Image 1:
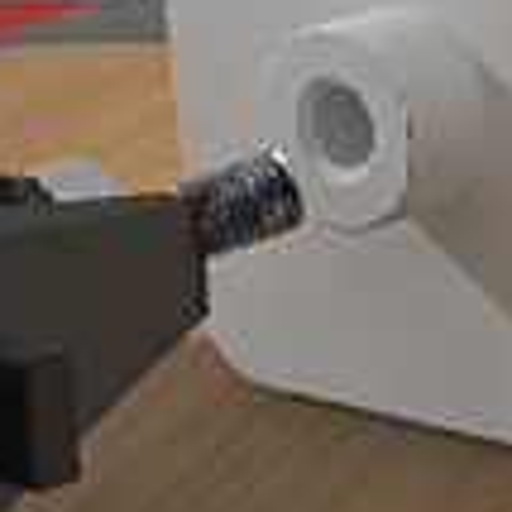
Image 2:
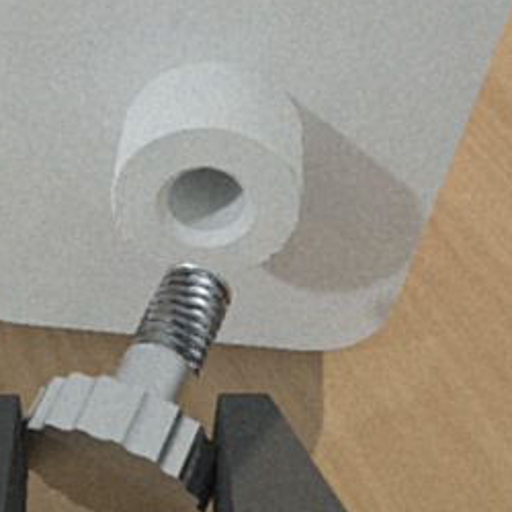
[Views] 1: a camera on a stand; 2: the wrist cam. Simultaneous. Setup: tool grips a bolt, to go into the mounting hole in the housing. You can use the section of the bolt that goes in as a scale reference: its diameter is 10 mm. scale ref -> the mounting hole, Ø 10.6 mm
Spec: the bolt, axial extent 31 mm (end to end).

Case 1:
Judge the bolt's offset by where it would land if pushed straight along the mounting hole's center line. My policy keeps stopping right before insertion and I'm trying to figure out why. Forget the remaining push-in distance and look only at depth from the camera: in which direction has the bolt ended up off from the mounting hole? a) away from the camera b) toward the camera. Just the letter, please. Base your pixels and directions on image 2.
a
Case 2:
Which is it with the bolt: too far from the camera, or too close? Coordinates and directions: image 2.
Too far from the camera, 5.3 mm.
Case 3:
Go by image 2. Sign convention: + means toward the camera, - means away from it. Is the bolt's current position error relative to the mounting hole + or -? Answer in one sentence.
The error is -.
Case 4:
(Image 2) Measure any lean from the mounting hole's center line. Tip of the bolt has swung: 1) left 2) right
2
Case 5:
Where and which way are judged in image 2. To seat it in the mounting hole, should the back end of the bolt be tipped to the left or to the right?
right
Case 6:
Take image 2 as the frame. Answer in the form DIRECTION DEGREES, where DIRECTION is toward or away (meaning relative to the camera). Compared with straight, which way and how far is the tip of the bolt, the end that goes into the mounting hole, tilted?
toward 7
